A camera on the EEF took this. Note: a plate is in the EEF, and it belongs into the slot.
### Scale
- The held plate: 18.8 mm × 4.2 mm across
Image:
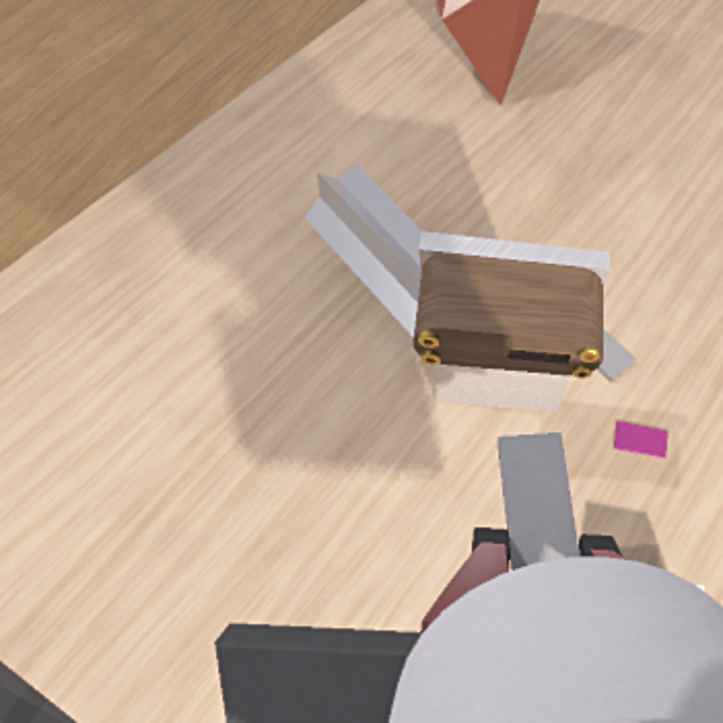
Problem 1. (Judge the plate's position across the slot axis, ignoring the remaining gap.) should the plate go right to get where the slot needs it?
yes

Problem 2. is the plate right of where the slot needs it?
no

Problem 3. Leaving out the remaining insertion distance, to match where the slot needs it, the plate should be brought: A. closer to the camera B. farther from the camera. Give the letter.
B

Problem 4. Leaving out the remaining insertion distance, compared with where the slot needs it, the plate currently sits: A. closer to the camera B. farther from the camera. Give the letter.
A

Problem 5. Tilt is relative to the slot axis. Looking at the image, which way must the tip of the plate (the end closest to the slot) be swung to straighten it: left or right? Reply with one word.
right
